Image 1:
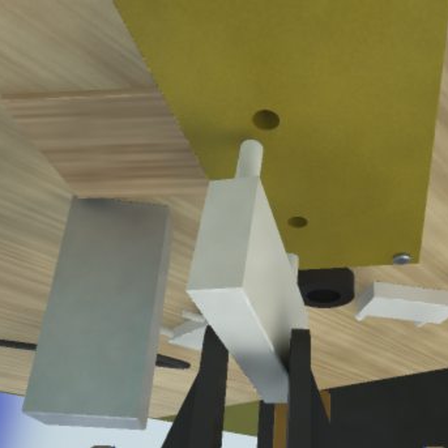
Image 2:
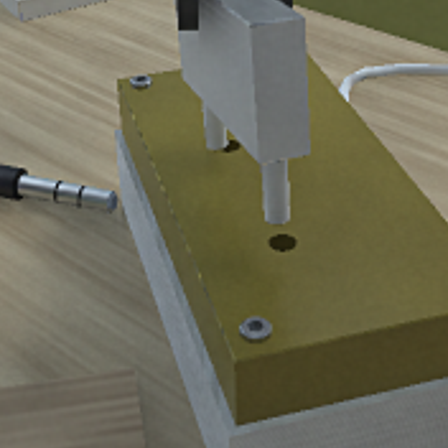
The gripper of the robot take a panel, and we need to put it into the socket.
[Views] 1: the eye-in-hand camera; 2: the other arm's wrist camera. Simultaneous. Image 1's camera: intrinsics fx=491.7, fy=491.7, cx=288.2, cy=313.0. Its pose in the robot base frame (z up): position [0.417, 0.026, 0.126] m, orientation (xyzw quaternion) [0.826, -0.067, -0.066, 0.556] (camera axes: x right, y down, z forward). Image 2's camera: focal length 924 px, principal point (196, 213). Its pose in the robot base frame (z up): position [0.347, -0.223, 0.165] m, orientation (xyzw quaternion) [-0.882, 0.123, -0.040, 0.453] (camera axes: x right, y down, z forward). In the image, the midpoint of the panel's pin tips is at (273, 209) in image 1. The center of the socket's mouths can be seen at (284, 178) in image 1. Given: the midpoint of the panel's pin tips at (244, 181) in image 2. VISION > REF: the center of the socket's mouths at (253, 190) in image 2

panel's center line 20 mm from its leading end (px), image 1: (265, 277)
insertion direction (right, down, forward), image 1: [0.04, -0.93, 0.37]
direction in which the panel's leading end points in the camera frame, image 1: [0.08, -0.86, 0.50]
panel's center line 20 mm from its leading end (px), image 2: (237, 89)
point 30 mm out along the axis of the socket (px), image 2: (252, 63)
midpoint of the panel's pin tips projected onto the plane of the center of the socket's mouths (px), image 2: (244, 203)
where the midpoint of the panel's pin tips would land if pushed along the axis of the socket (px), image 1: (274, 189)
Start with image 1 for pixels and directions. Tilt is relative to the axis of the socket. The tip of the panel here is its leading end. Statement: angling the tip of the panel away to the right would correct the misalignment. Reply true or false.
false
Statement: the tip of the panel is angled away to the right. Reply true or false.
true
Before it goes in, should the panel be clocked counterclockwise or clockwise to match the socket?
clockwise
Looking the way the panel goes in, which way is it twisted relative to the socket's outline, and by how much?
Counterclockwise, 2°
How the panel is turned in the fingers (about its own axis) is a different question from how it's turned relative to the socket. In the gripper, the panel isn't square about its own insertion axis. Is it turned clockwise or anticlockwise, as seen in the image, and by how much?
anticlockwise, 15°
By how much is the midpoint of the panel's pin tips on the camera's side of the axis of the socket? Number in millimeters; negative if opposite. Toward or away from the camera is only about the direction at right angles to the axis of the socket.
-5
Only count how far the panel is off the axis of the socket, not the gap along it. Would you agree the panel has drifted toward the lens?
No
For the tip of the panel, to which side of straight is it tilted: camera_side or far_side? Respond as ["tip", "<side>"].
["tip", "far_side"]
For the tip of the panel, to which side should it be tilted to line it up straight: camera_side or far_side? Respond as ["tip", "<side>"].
["tip", "camera_side"]
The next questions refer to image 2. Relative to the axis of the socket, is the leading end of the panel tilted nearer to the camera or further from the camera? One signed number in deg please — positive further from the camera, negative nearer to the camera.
-8
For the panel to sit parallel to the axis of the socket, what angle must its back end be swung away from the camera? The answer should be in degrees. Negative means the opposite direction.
-8
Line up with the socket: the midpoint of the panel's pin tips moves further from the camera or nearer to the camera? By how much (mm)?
5 mm further
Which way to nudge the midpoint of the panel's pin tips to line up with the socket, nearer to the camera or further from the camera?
further
